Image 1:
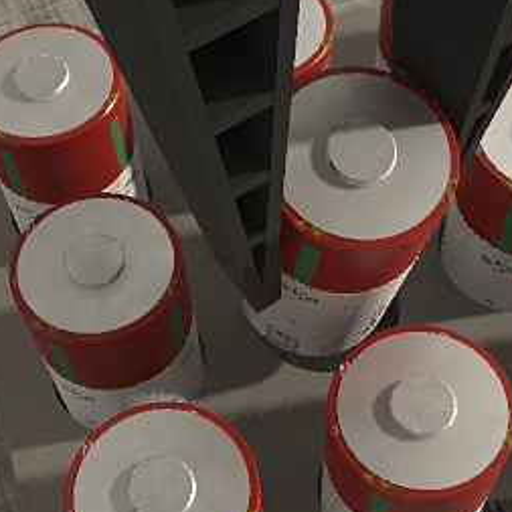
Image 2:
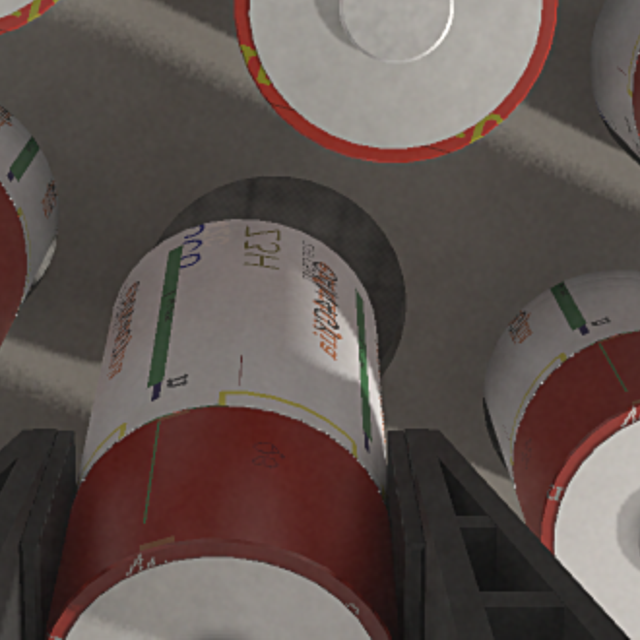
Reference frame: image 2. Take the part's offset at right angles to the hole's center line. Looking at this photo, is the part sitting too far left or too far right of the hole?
It's sitting too far left.
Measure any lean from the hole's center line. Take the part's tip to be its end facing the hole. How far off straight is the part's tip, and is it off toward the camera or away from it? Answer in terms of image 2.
12°, toward the camera
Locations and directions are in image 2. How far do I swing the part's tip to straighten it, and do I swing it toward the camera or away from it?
12°, away from the camera
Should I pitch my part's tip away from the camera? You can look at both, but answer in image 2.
Yes.
